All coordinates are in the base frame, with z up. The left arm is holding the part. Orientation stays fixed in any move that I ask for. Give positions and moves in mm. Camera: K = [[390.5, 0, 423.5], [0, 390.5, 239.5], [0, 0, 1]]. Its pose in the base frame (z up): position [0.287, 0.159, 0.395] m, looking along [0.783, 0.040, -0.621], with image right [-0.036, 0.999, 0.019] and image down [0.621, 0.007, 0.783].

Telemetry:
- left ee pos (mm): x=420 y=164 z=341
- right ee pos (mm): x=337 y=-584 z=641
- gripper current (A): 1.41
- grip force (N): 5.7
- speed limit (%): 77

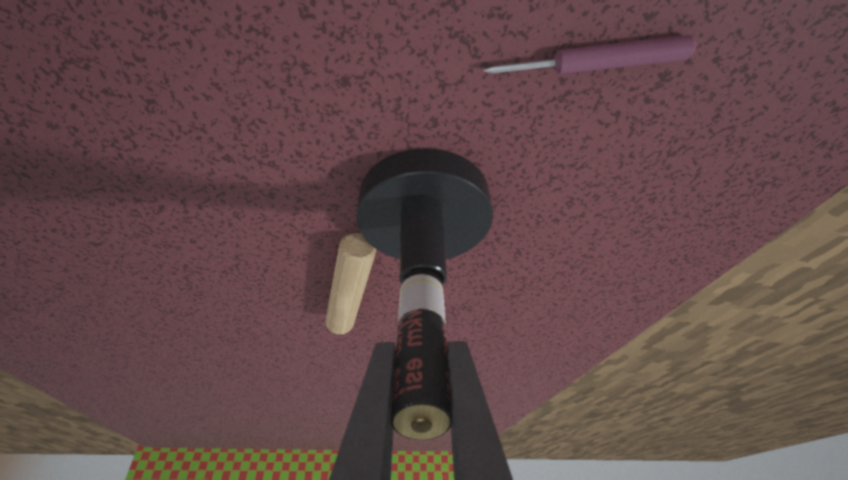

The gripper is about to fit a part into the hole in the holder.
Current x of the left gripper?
420 mm
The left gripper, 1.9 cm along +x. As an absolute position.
x=439 y=164 z=341
